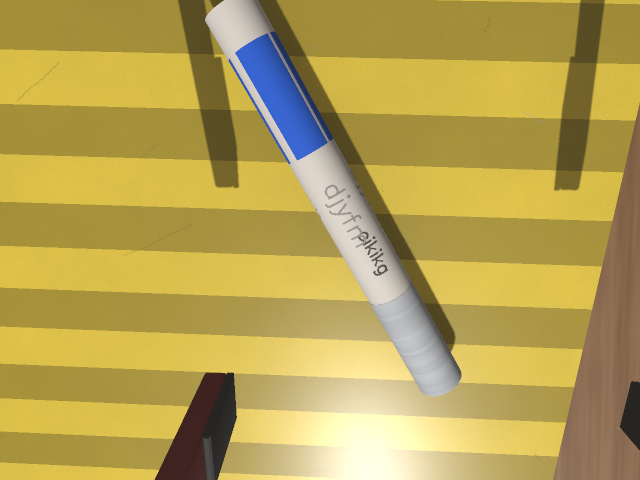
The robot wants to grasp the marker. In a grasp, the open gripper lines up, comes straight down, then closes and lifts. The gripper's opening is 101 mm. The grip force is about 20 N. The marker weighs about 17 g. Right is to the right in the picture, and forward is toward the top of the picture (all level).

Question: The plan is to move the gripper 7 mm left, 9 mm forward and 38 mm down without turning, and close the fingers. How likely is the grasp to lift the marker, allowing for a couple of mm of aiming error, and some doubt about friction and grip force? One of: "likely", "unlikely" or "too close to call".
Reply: too close to call
